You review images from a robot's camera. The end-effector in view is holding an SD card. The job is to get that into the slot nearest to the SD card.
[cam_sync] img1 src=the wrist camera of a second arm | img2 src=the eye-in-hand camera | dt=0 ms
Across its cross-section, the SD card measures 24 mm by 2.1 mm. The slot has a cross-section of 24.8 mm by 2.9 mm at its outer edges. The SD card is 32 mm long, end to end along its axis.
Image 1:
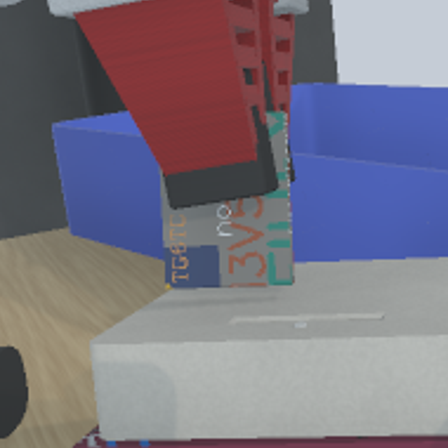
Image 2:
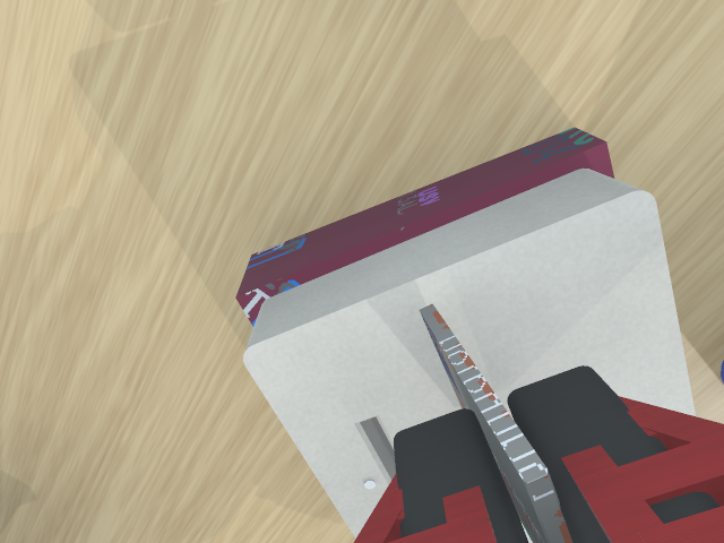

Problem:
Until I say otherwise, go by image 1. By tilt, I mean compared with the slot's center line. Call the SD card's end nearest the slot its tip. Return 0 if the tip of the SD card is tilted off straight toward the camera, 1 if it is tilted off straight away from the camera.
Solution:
0
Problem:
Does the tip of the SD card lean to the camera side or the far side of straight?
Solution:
It leans to the camera side, by 6.6°.
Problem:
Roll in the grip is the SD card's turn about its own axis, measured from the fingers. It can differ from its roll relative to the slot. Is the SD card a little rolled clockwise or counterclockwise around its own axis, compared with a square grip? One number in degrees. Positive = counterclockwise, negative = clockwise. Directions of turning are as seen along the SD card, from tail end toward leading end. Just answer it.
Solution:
0.0
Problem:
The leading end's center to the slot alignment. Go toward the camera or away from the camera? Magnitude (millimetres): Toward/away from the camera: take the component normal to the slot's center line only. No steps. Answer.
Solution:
Toward, 20 mm
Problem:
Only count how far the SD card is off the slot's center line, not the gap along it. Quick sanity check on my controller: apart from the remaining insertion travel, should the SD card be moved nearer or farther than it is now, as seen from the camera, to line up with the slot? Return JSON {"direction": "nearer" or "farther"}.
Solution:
{"direction": "nearer"}
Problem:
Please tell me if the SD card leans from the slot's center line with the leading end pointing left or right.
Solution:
Left
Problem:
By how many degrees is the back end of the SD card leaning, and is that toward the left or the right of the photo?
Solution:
1.9°, toward the right.
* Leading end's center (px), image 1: (230, 286)
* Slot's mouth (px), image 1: (306, 318)
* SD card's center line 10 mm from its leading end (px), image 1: (227, 233)
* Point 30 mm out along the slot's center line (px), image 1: (293, 138)
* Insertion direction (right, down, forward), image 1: [0.05, 0.99, 0.16]
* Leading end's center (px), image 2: (453, 371)
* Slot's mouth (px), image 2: (396, 473)
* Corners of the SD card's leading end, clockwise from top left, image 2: (418, 309), (432, 302), (483, 425), (471, 431)
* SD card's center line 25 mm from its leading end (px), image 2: (533, 505)
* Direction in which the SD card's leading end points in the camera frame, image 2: [-0.14, -0.34, 0.93]
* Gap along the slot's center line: 2 mm
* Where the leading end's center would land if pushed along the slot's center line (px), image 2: (449, 362)
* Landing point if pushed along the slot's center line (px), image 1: (231, 299)
